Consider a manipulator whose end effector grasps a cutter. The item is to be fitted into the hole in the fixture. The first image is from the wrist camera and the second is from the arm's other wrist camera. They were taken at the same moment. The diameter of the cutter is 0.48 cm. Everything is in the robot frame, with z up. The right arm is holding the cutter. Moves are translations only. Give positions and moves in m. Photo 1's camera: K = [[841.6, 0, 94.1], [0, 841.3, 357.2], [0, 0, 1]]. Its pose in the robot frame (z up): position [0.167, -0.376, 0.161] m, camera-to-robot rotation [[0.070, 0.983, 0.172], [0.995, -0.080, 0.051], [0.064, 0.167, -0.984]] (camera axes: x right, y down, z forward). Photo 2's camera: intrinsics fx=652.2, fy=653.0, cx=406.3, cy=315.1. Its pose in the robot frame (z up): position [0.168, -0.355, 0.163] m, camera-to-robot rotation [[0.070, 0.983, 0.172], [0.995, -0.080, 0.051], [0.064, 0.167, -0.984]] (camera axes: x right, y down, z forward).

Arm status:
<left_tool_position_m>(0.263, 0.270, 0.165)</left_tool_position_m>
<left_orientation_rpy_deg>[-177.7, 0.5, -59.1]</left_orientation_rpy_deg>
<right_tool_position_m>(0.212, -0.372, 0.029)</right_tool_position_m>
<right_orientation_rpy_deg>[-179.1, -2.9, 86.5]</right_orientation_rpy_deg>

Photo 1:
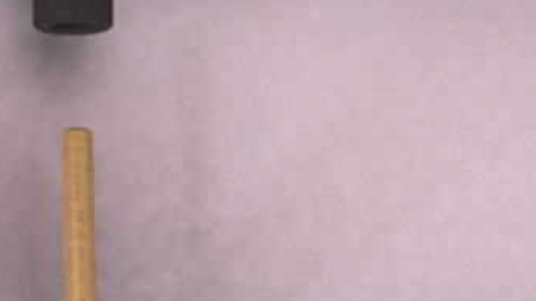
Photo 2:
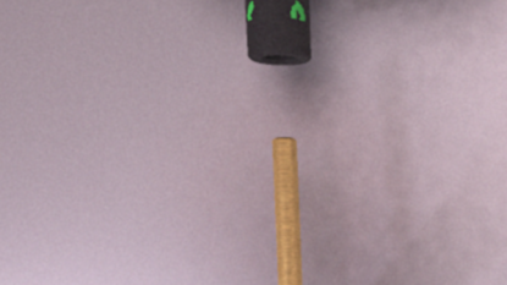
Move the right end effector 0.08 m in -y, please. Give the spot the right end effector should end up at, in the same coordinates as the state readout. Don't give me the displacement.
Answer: (0.212, -0.452, 0.029)
